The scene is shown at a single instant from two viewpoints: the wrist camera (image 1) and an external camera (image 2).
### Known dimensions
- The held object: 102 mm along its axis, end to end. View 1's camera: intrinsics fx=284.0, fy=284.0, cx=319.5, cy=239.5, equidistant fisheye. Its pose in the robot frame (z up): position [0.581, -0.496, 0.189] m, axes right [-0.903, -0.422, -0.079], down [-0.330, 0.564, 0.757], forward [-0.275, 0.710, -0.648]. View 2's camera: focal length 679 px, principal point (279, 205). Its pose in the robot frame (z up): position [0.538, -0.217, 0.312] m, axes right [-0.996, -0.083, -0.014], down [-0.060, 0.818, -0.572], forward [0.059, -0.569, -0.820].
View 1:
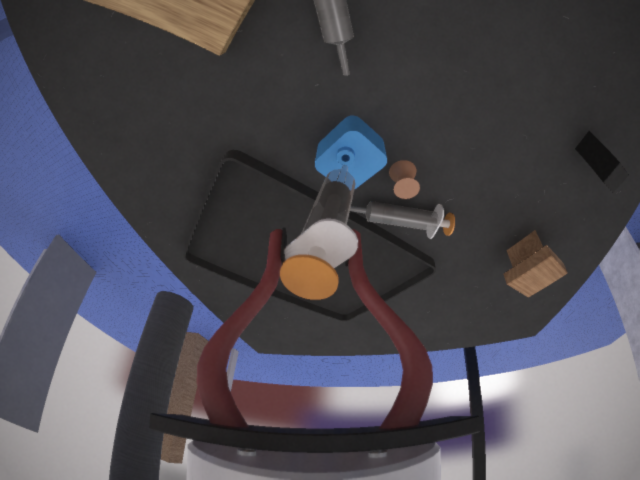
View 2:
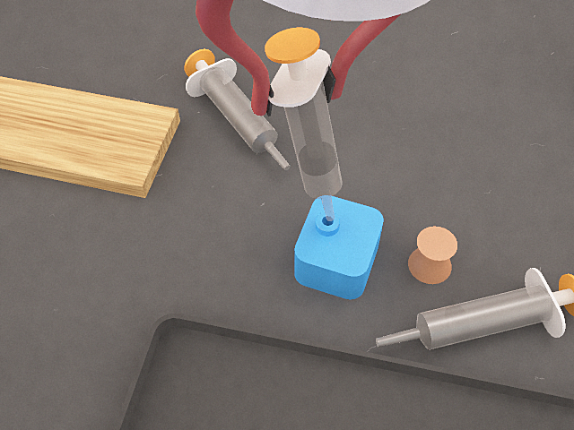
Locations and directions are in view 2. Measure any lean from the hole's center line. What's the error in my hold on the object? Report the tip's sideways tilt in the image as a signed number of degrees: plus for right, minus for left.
11°
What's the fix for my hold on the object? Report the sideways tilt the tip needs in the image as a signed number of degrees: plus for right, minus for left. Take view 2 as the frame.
-11°
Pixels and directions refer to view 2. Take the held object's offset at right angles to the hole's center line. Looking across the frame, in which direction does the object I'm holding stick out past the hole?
To the right.
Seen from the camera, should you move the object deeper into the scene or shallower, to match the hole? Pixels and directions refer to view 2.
Deeper
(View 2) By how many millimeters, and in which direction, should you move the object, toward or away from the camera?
3 mm away from the camera
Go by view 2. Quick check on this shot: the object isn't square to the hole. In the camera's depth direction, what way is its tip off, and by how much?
Toward the camera, 7°
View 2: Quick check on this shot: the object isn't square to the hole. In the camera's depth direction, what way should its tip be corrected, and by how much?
Away from the camera, 7°
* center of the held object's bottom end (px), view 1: (345, 167)
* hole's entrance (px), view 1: (345, 158)
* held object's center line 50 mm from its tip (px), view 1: (332, 206)
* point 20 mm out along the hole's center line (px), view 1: (345, 175)
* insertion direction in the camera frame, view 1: [0.08, -0.76, 0.65]
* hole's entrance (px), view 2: (327, 220)
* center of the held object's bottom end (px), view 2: (330, 218)
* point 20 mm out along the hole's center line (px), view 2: (329, 197)
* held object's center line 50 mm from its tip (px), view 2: (313, 142)
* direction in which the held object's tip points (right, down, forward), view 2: [0.20, 0.67, 0.71]
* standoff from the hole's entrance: 7 mm
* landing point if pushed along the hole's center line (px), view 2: (329, 225)
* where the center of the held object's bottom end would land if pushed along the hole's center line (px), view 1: (345, 161)
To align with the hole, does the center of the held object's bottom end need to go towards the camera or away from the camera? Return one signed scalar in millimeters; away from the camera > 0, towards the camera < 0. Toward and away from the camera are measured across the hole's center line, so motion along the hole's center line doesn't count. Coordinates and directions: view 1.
-3
